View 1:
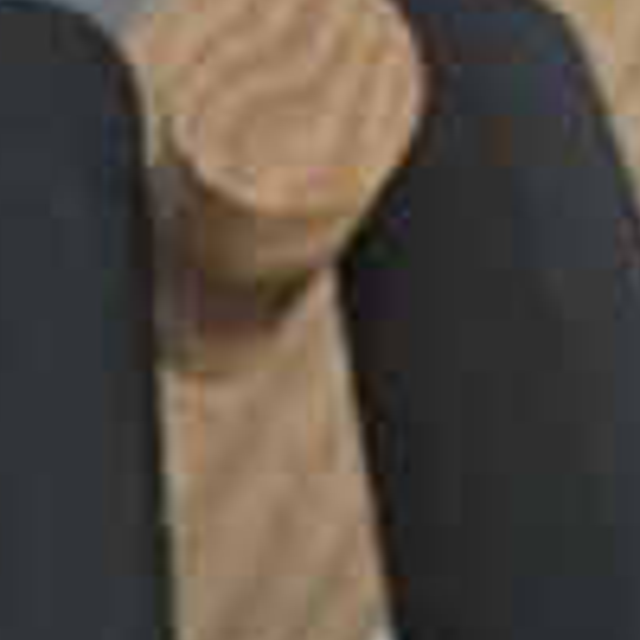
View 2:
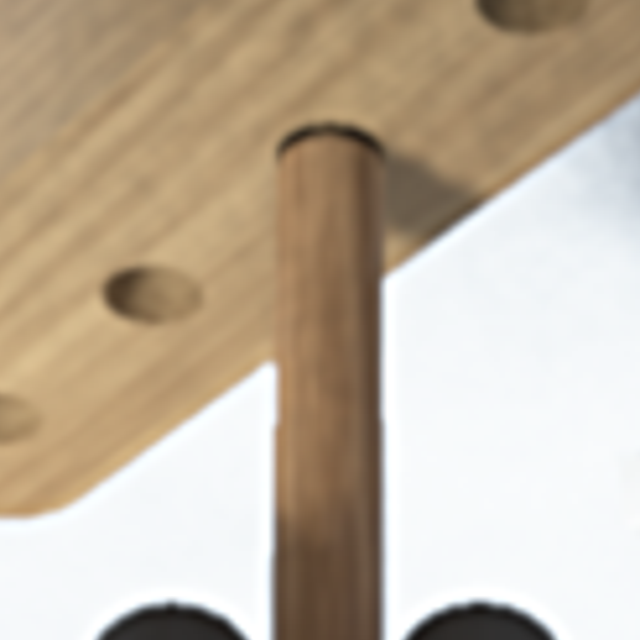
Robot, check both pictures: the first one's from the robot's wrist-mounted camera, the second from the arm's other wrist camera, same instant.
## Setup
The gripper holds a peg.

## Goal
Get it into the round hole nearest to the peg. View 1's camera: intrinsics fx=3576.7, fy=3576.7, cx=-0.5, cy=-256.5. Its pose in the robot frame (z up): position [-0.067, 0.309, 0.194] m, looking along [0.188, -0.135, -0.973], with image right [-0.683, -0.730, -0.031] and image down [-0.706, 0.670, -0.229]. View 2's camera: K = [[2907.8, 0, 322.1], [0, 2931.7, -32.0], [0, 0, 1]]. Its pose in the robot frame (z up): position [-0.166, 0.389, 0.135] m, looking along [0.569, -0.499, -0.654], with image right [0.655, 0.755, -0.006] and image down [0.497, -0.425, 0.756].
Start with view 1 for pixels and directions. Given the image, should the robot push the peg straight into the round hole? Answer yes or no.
Yes. It's lined up and straight, so push it straight in.
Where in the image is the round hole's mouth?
(211, 310)
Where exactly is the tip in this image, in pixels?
(212, 310)
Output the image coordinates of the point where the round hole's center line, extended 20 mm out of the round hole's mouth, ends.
(225, 272)
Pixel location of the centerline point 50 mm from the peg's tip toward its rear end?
(254, 189)
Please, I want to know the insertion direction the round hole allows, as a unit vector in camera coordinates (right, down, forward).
[0.03, 0.23, 0.97]
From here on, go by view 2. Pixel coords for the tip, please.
(330, 170)
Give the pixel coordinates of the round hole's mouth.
(330, 155)
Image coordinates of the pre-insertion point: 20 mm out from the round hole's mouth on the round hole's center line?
(328, 445)
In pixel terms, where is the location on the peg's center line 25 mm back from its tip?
(328, 543)
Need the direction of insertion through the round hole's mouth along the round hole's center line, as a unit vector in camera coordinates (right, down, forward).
[0.01, -0.76, 0.65]
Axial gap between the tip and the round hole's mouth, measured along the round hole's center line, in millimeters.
1 mm
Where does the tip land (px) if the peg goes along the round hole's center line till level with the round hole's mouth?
(330, 154)
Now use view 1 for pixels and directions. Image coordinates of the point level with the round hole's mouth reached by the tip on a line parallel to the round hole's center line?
(211, 312)
